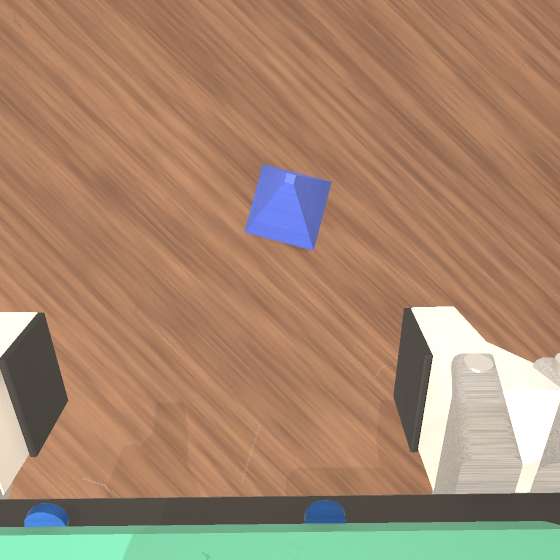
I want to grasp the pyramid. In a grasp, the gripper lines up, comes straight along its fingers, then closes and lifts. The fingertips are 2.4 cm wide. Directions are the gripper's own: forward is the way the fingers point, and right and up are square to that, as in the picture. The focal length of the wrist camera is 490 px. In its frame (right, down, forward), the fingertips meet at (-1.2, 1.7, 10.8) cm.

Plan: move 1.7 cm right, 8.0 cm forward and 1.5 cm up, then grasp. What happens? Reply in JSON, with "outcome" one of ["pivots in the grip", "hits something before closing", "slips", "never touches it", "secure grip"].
{"outcome": "secure grip"}

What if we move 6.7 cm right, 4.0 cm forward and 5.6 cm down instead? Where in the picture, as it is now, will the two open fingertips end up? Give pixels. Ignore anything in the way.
(335, 418) and (553, 415)

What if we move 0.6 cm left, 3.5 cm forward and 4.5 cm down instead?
(114, 406) and (344, 403)

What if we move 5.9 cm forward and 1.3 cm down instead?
(135, 284) and (356, 281)

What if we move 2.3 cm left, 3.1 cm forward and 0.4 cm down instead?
(24, 304) and (292, 300)

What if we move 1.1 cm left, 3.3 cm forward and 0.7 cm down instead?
(71, 307) and (332, 304)

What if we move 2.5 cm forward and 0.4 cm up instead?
(92, 287) and (378, 284)

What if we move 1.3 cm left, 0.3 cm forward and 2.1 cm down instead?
(31, 421) and (335, 417)
